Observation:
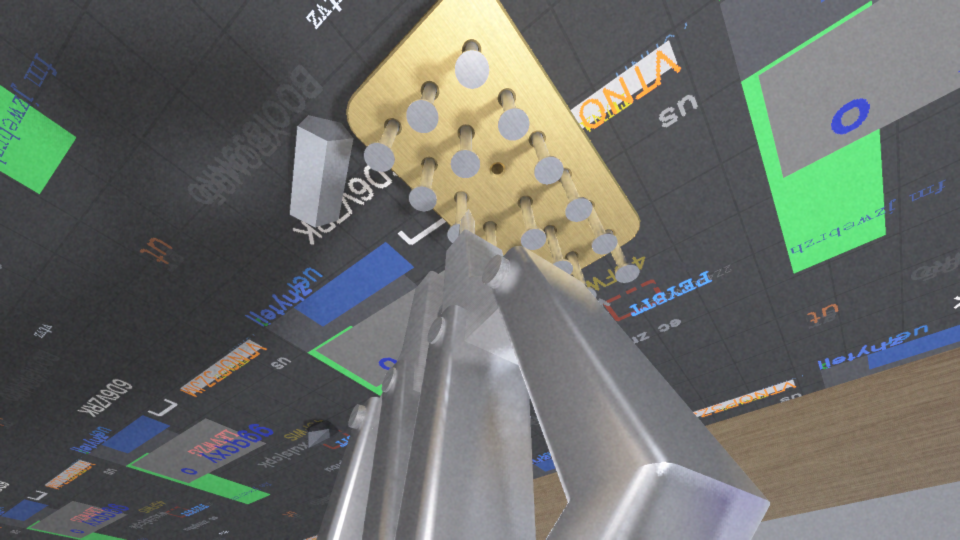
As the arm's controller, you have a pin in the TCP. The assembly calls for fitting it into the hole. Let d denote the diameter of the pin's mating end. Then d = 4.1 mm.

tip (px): [468, 210]
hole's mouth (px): [497, 169]
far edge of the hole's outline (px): [497, 175]
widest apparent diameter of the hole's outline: 12 px
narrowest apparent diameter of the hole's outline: 11 px
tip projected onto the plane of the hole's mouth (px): [468, 150]
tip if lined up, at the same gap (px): [505, 232]
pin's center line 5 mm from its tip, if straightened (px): [468, 219]

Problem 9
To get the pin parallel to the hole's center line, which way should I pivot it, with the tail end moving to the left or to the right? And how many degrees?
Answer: right, 3°

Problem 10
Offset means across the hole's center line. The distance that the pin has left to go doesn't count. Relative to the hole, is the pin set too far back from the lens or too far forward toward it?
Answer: Too far forward toward the lens, 8.4 mm.
